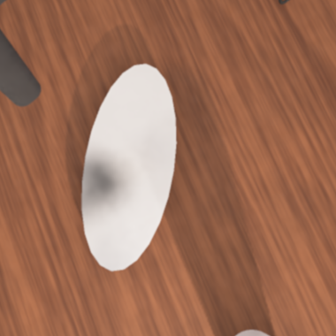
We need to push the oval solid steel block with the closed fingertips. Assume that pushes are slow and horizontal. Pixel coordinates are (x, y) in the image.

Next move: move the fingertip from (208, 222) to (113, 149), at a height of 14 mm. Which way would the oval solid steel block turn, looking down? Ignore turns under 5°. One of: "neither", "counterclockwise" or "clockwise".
neither
